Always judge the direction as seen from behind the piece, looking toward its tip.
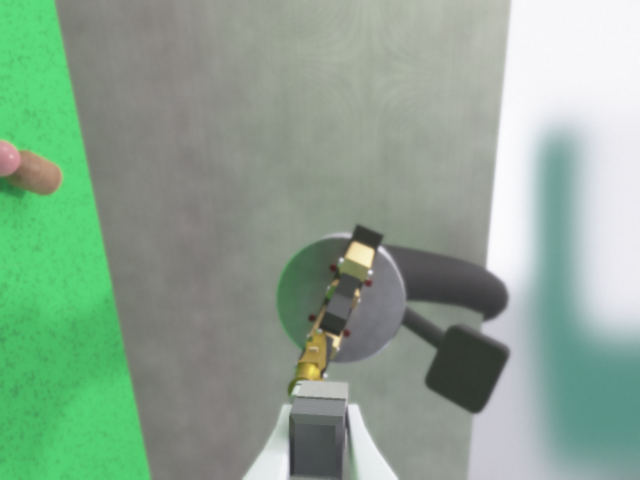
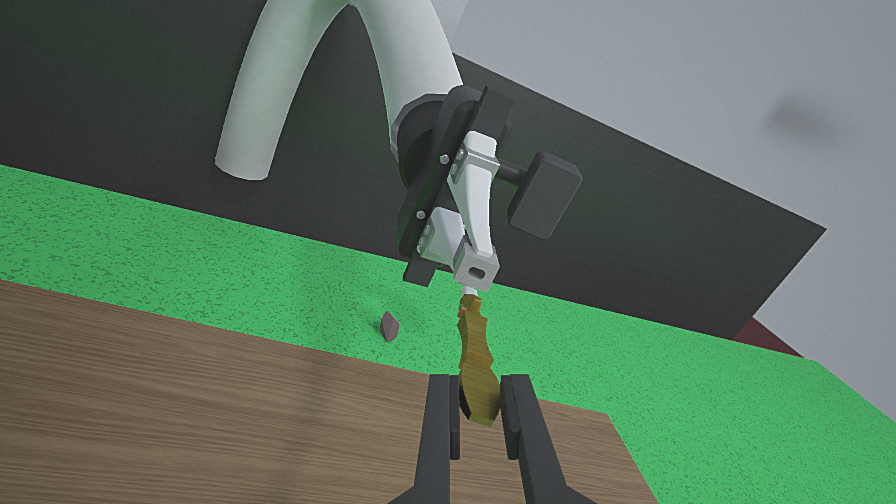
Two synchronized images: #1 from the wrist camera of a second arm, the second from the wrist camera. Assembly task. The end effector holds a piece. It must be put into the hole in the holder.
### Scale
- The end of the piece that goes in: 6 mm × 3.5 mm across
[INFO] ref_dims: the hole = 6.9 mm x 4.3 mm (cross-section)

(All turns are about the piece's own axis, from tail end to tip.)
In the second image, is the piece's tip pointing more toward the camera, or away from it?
away

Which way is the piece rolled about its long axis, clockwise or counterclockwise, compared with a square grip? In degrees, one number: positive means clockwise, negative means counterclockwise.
+22

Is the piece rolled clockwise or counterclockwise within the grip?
clockwise
